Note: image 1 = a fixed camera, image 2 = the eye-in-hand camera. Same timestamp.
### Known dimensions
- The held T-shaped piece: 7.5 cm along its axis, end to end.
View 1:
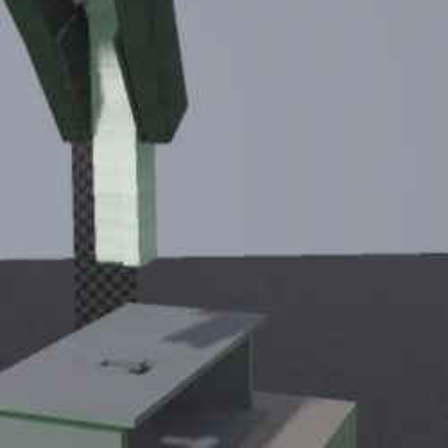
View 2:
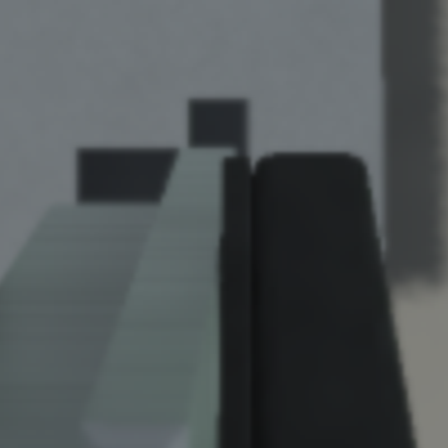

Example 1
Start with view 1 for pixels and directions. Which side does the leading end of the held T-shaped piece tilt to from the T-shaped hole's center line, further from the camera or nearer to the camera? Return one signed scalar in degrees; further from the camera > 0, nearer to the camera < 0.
0
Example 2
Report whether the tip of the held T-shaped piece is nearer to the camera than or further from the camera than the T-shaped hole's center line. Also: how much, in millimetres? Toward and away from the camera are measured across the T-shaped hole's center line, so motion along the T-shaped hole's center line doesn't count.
0 mm
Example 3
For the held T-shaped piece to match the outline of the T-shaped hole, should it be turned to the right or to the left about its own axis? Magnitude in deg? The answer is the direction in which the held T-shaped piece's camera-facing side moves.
0°
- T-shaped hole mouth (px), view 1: [127, 364]
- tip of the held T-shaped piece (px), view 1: [124, 263]
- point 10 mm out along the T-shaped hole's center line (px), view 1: [126, 319]
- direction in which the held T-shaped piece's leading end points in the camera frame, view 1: [0.04, 0.99, 0.10]
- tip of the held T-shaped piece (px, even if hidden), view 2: [143, 242]
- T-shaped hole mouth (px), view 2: [162, 187]
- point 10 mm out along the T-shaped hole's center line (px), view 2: [155, 207]
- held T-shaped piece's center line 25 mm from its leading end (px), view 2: [115, 318]
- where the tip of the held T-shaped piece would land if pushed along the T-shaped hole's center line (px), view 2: [159, 192]
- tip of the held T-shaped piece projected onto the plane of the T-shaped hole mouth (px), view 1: [126, 365]
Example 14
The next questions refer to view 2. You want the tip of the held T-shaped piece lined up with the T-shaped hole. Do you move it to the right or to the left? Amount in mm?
0 mm
